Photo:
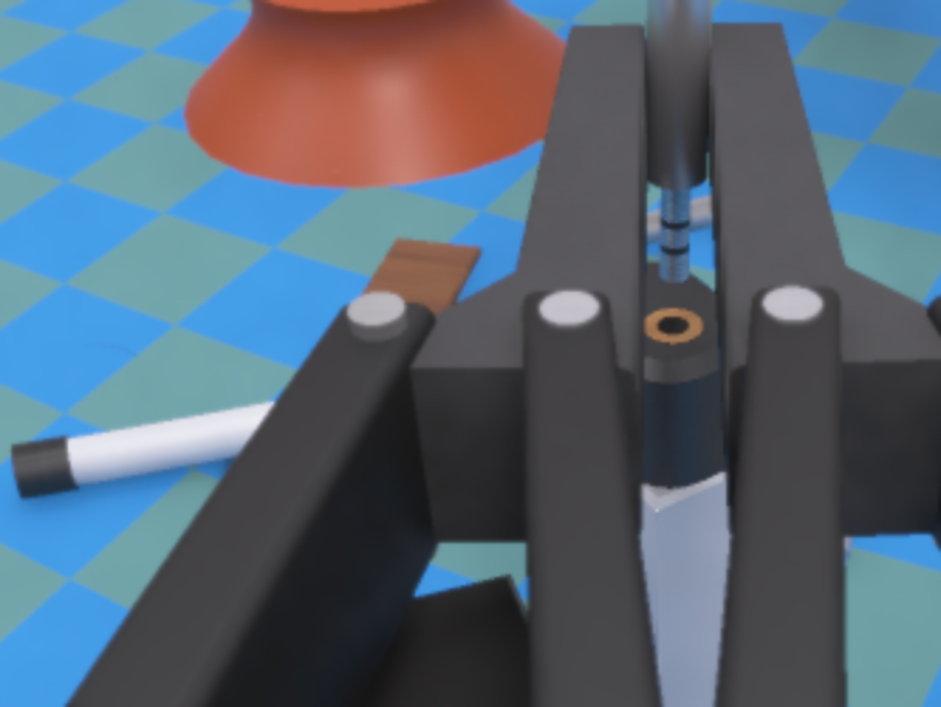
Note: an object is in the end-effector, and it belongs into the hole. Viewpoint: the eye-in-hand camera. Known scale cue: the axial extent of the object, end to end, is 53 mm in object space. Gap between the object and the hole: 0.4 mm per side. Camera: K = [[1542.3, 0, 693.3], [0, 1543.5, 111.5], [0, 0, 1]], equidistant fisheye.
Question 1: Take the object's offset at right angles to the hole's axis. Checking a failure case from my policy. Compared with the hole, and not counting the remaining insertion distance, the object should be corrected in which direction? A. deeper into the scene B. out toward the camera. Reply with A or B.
A

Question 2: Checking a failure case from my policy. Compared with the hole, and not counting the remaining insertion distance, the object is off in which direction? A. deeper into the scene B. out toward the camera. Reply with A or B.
B

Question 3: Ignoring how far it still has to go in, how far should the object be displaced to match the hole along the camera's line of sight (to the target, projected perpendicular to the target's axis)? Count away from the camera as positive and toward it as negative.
+7.2 mm
